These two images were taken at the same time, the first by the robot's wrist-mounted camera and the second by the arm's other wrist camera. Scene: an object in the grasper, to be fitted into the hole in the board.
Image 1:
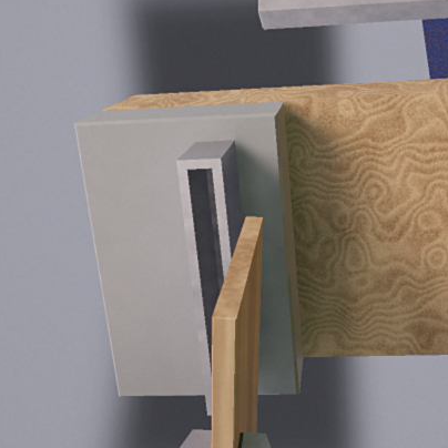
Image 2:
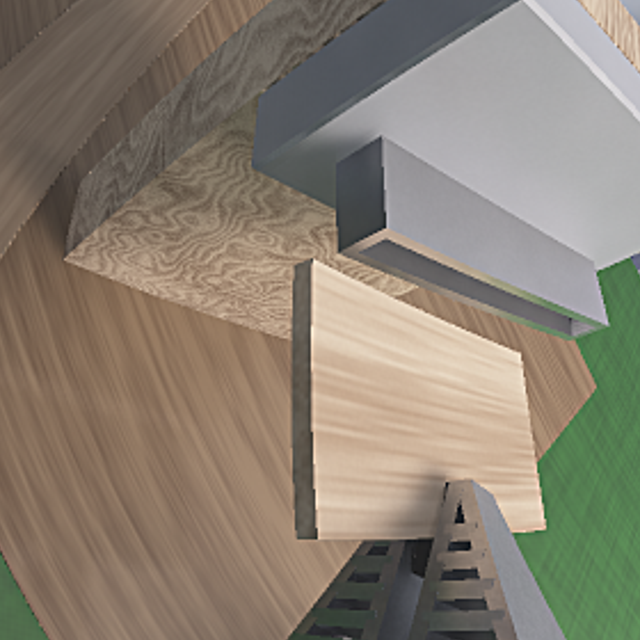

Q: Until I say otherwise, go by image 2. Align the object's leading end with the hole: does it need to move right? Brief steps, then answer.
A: Leading end at (428, 319), hole at (499, 299)
Gap along the axis ≈ 3.1 mm
Pushed straight in, it lands at (426, 302)
Its miss has a component of 72.4 px left
Scale that way ≈ 5.74 px/mm
Offset = 72.4 / 5.74 = 12.6 mm
Answer: Yes
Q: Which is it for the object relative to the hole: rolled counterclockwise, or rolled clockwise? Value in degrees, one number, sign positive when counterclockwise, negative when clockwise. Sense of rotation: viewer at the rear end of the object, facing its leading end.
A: -6
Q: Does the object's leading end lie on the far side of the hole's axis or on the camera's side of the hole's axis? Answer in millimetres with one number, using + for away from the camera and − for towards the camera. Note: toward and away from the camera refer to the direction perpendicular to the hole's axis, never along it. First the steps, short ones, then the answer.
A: Image 2: leading end at (428, 319), hole at (499, 299)
Image 1: leading end at (251, 337), hole at (213, 294)
Let g be the gap along the axis, d the offset away from image 2's camera, and s the offset to the right in image 2
s ≈ -12.6 mm
In image 2 it looks 1.7 mm out along the axis: 0.93 g + 0.38 d + 0.02 s = 1.7
In image 1 it looks 5.4 mm out along the axis: 0.56 g - 0.82 d - 0.13 s = 5.4
Solving: g = 3.1 mm, d = -2.5 mm
Answer: -2.5
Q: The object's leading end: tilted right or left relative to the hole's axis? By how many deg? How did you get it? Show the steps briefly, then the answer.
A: Leading end at (428, 319)
20 mm back along its center line: (438, 434)
If it were straight, that would be at (442, 433)
The difference has a component of 4.4 px left
At about 6.28 px/mm, that's 4.4 / 6.28 = 0.7 mm
Its rear end leans asin(0.7 / 20) = 2° that way, so its leading end points right
Answer: 2 degrees right
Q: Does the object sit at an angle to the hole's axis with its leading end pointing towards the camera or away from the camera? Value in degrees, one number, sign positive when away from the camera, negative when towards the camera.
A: -1
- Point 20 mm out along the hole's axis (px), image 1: (189, 350)
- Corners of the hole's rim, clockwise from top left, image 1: (186, 169), (212, 168), (237, 407), (215, 407)
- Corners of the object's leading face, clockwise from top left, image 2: (293, 264), (312, 257), (520, 352), (505, 356)
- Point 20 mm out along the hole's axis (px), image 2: (517, 407)
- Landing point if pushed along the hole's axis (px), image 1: (253, 329)
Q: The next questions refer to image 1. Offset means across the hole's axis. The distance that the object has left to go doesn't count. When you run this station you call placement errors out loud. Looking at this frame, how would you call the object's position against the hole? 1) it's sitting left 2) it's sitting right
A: 2
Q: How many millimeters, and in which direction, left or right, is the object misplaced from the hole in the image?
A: 11.7 mm, right
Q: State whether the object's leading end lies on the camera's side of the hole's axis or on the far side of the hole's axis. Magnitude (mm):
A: 5.3 mm to the far side
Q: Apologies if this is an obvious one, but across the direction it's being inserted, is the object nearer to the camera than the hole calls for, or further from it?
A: further
